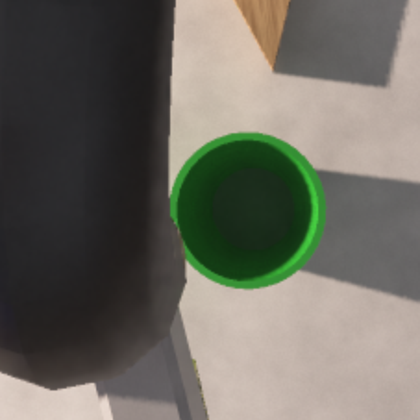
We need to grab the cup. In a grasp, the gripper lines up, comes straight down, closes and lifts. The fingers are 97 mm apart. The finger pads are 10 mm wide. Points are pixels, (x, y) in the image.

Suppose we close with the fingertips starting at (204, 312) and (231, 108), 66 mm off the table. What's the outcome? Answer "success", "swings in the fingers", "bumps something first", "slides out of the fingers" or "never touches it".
success
